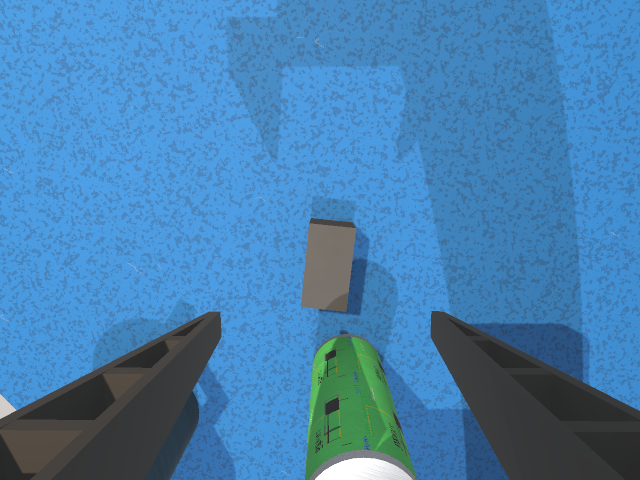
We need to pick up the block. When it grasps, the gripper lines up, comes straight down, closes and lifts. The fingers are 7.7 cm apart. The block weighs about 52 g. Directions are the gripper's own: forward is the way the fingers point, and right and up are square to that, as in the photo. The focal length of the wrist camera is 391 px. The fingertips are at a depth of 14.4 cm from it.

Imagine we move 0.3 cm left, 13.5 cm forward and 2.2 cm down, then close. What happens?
It's held firmly, and lifts cleanly.

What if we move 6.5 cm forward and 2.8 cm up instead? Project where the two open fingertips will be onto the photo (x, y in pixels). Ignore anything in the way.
[251, 227] and [399, 226]

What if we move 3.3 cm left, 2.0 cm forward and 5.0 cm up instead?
[145, 187] and [338, 185]
